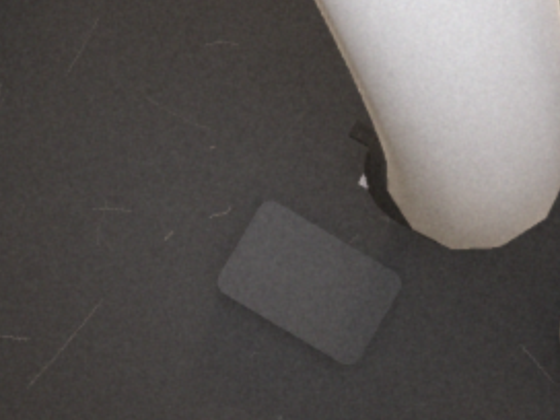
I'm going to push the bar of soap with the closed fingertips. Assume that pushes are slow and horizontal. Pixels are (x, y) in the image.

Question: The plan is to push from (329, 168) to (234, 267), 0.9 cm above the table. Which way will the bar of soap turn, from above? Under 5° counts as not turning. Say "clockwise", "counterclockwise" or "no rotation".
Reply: counterclockwise
